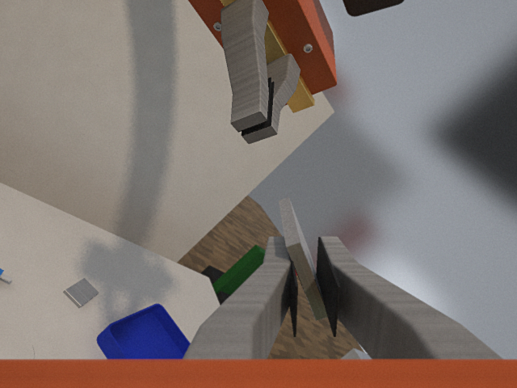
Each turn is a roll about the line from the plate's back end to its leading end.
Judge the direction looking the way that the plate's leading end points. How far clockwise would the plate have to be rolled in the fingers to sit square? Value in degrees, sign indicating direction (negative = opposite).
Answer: 21
